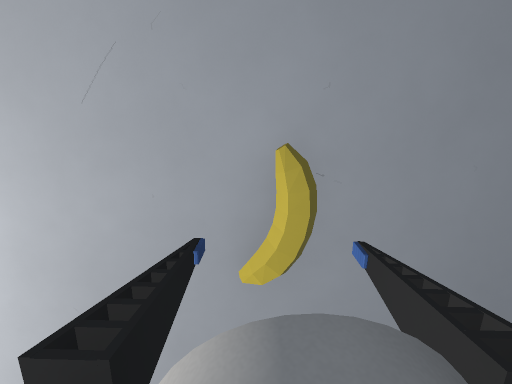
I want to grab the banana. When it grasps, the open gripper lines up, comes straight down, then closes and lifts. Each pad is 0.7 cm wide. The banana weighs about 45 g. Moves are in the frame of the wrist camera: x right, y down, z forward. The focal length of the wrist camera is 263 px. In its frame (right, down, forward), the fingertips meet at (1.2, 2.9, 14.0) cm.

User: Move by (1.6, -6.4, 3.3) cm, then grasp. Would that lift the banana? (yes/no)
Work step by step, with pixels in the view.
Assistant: Open fingertips: (238, 136) and (357, 138)
Their height above the table: 1.3 cm
Way in: clear.
Between the pads: nothing. They close 0.7 cm to the side of it.
Answer: no
